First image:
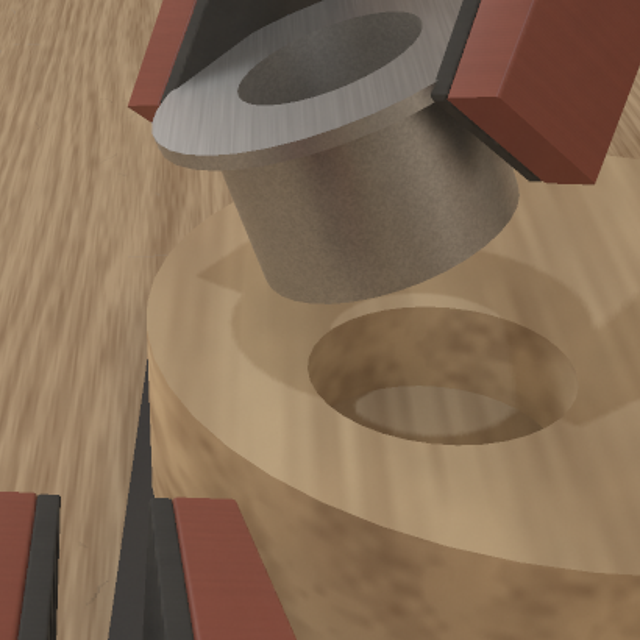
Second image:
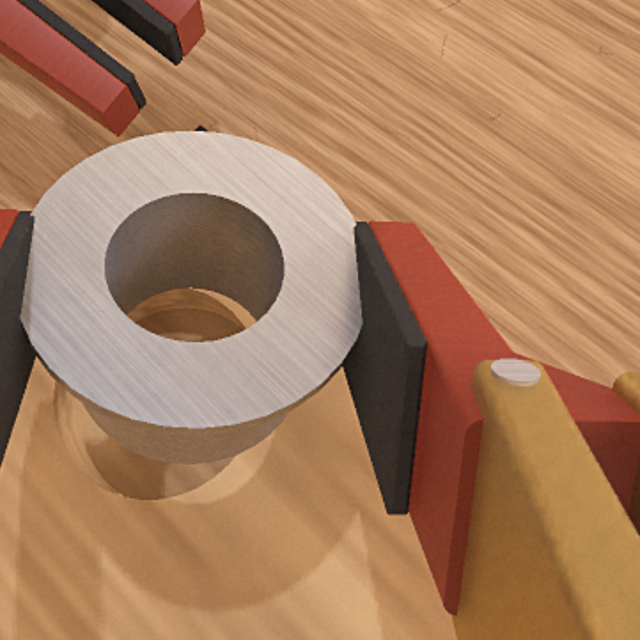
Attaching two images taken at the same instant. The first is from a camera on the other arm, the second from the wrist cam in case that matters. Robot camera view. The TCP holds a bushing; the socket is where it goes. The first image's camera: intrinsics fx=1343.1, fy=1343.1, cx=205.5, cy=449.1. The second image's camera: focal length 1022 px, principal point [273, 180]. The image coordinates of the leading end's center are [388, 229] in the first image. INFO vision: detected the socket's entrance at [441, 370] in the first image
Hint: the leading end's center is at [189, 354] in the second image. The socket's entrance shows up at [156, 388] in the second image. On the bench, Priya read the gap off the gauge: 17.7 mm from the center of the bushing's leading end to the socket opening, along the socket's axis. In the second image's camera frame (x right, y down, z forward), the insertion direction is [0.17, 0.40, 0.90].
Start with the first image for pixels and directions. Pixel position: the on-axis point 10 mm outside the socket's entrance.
[448, 304]

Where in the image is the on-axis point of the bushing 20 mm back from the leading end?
[340, 91]

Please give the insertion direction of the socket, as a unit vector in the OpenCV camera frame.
[0.01, 0.83, 0.56]

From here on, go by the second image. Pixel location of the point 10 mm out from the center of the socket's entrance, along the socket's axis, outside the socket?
[138, 374]

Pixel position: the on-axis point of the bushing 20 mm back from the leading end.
[194, 282]

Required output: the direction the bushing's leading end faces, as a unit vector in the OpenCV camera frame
[-0.09, 0.63, 0.77]

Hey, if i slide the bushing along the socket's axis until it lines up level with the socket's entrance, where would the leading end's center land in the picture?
[215, 381]

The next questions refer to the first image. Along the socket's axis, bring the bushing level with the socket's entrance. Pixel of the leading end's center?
[379, 345]

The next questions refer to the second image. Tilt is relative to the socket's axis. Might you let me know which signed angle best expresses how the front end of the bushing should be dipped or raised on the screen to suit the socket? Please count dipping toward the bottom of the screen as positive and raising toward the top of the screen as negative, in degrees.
-15°

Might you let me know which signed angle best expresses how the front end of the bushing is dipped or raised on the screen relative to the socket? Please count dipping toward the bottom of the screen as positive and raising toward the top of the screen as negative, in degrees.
+15°

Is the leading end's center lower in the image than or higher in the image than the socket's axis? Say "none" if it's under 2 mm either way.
none

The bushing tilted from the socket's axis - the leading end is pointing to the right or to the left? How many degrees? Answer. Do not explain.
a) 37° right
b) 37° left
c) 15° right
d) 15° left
d

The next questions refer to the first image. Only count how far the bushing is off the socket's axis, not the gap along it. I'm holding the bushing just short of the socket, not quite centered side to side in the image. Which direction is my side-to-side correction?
Rightward.

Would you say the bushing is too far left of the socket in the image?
Yes
